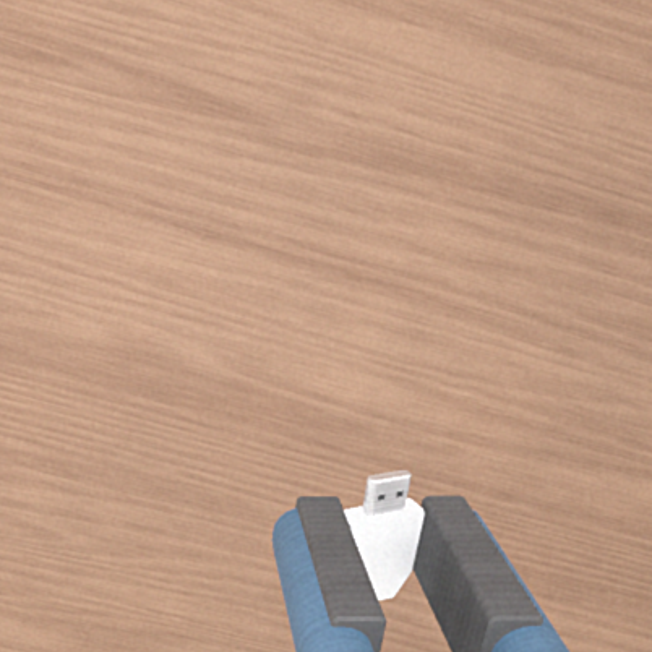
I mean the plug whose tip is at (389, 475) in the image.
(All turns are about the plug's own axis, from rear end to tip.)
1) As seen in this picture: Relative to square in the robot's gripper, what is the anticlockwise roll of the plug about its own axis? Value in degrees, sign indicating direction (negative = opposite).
18
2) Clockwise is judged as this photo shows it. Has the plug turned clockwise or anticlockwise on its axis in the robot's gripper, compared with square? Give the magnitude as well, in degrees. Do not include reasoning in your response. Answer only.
18 degrees anticlockwise
